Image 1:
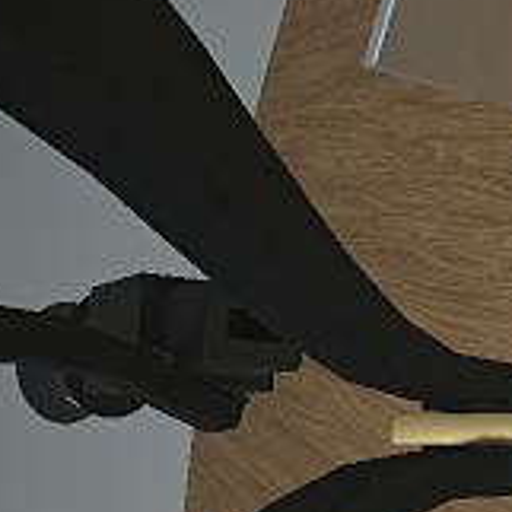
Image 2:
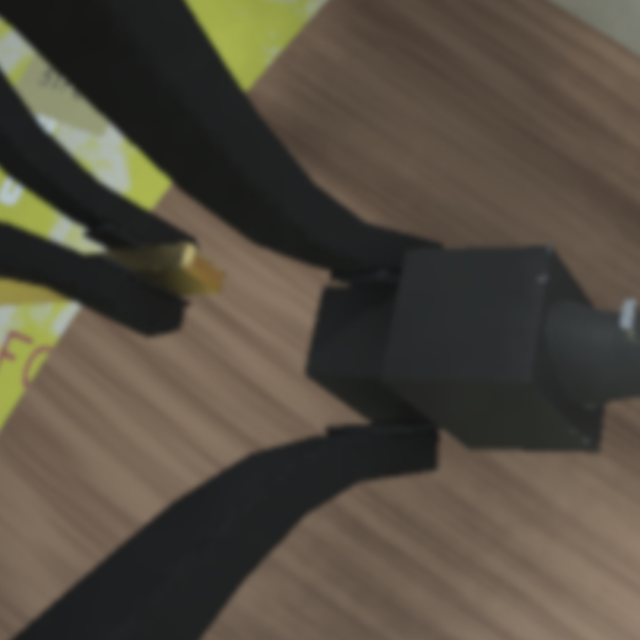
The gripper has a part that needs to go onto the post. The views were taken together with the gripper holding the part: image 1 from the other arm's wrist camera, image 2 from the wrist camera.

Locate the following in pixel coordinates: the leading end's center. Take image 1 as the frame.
(256,325)

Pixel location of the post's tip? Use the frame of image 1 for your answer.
(415,430)

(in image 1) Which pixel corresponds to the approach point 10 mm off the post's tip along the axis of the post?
(353,431)

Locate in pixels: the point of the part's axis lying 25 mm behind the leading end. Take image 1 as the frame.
(156,344)

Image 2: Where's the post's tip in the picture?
(208,269)

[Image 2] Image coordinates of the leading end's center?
(344,356)

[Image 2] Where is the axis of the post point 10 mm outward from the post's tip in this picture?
(272,265)

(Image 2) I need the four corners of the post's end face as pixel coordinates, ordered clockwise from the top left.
(192,245), (228,272), (222,292), (187,265)

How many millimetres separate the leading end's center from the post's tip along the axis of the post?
25 mm

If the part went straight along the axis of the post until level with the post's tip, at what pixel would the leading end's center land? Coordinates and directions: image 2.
(166,357)

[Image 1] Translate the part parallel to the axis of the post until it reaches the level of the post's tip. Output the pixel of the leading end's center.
(400,309)

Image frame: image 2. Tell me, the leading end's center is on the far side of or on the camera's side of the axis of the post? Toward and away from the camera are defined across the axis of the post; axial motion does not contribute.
Camera's side

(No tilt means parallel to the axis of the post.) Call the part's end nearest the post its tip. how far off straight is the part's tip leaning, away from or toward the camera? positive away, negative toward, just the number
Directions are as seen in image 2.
-3.0°

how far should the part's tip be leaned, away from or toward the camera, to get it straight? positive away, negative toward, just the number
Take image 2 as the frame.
+3.0°

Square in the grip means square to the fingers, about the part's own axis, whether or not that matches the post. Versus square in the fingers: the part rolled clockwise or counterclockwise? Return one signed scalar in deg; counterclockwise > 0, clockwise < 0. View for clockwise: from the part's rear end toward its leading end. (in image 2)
-19.7

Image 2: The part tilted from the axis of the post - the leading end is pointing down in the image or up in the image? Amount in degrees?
Up, 0.1°

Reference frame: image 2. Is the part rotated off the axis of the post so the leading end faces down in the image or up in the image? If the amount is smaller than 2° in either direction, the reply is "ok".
ok

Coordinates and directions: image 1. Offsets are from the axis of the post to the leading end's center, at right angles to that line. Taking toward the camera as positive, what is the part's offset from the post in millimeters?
2 mm

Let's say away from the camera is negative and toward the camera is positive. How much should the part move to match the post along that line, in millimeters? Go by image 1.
-2 mm
